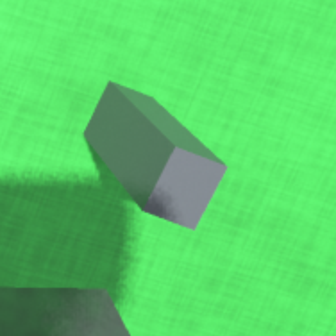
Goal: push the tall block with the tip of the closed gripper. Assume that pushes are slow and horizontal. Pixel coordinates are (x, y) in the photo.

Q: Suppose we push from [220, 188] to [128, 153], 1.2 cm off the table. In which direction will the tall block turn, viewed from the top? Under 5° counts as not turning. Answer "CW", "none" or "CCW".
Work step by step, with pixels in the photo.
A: In the photo, it goes mostly left.
The center of mass is at [147, 148]. Projected to the push's height, it's at [128, 127].
The push's line passes below the center of mass.
Pushing left, below the center of mass, turns it clockwise.
Answer: CW
